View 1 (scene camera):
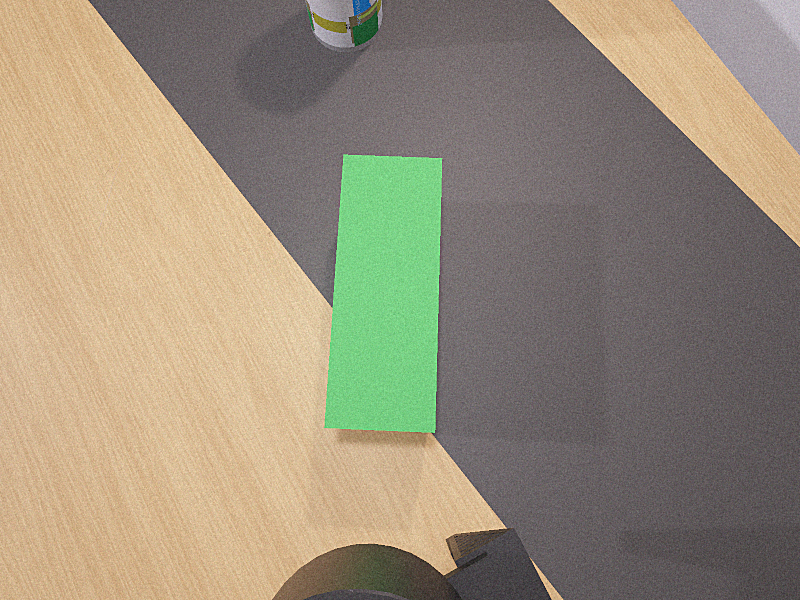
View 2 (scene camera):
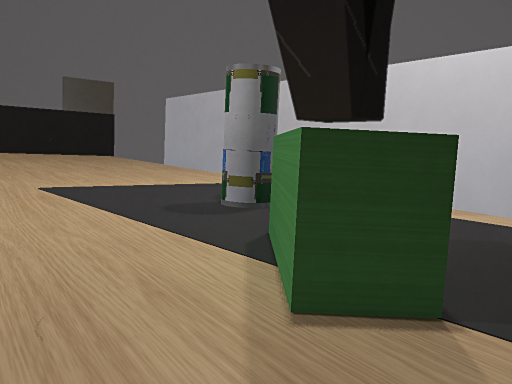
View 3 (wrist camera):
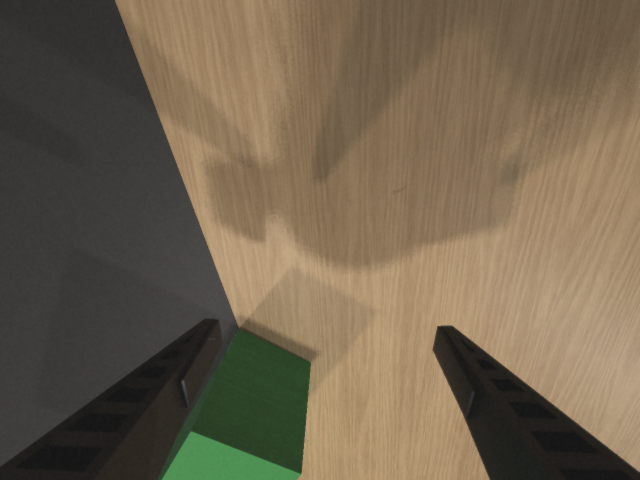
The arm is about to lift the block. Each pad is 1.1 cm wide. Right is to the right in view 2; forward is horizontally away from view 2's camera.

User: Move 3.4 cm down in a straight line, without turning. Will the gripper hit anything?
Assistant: No.
